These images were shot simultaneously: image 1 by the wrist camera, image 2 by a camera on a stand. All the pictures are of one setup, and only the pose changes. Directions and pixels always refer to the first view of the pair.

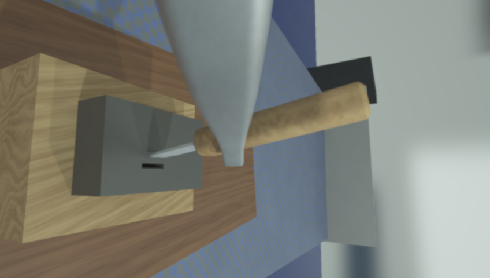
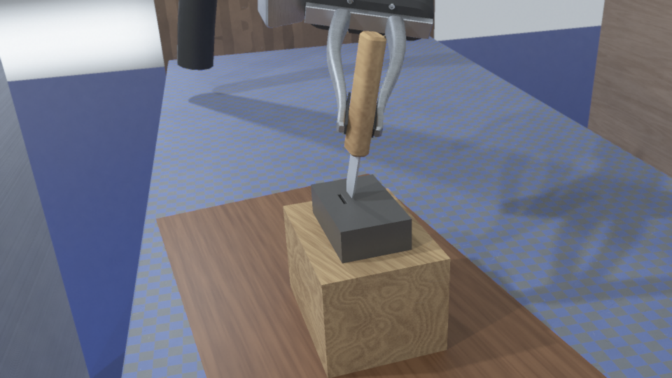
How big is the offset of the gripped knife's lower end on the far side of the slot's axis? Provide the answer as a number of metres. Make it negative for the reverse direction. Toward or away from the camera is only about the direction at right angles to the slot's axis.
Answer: 0.0007
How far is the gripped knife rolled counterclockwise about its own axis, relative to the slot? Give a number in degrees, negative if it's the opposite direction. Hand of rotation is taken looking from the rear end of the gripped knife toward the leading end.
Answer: 2
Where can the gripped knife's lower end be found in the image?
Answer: [157, 156]
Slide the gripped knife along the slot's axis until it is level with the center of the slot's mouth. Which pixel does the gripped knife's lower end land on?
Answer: [154, 156]
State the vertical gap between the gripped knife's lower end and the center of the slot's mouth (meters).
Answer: 0.0024

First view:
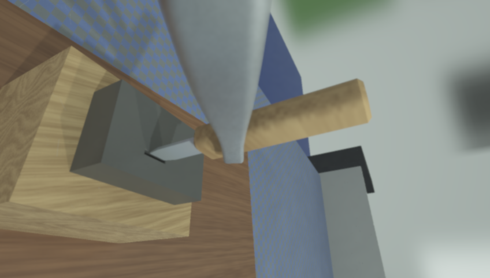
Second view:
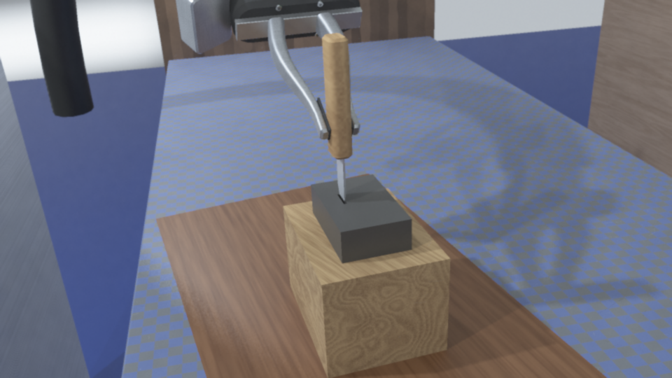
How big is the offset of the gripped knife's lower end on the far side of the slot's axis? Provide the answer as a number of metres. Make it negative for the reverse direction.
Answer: 0.0000
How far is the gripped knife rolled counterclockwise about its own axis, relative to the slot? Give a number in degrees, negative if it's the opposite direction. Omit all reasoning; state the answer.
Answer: 0
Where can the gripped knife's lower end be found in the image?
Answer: [157, 156]
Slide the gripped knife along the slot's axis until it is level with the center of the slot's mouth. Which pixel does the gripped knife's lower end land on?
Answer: [155, 156]
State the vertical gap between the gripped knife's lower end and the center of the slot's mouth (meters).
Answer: 0.0013

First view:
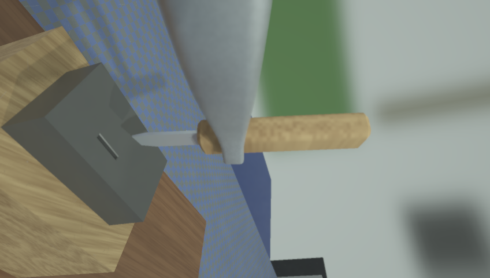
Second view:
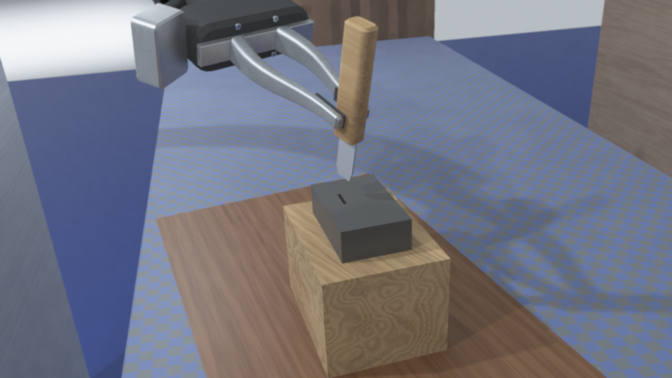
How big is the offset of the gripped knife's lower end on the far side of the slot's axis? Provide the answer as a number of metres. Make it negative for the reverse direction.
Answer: 0.0015
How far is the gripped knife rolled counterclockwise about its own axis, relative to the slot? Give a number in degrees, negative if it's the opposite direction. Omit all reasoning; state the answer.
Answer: 27
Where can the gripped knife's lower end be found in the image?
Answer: [137, 140]
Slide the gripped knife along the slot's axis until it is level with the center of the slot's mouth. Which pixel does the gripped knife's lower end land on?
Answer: [110, 145]
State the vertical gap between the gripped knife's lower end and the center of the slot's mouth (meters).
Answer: 0.0171

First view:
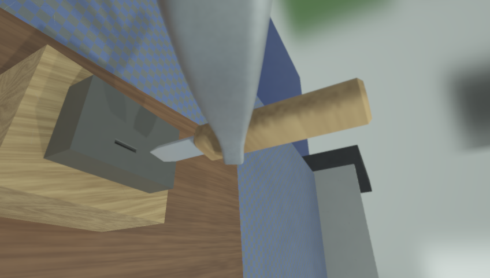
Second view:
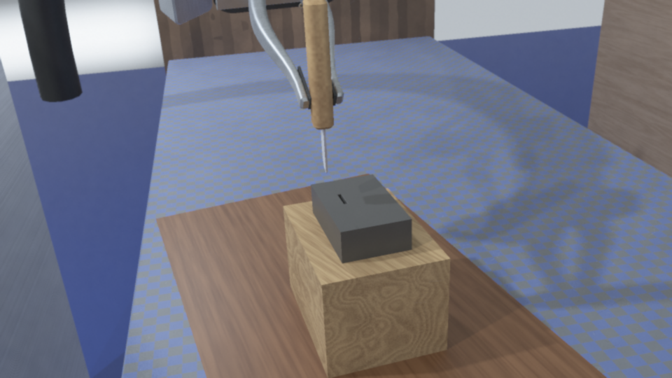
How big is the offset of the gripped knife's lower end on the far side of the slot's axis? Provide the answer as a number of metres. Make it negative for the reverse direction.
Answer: -0.0047
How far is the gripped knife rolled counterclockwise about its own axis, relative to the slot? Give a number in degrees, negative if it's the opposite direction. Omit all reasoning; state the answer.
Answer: -8
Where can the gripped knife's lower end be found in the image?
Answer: [157, 156]
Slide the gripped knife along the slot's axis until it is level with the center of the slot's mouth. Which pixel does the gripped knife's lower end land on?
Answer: [126, 165]
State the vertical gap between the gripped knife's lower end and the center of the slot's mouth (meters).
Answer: 0.0267

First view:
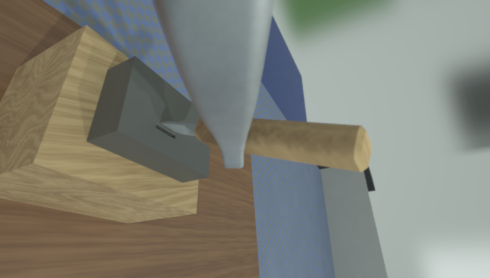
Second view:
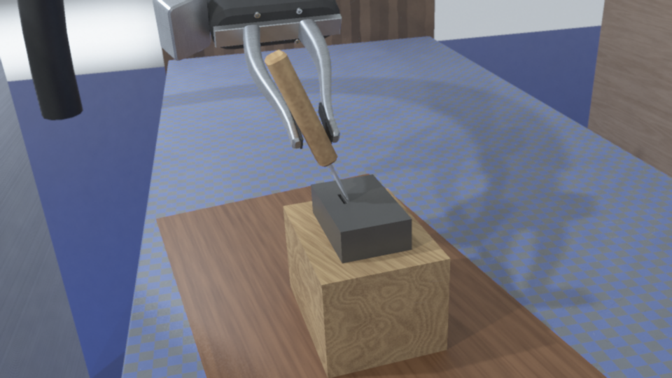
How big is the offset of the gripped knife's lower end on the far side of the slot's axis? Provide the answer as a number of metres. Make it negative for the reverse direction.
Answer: 0.0023
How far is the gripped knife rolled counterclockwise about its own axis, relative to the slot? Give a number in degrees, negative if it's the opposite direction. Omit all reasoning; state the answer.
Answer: 0
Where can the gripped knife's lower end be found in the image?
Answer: [168, 127]
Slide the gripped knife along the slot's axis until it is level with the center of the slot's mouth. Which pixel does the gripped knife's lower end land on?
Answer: [167, 127]
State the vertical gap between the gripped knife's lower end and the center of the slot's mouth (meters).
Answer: 0.0005
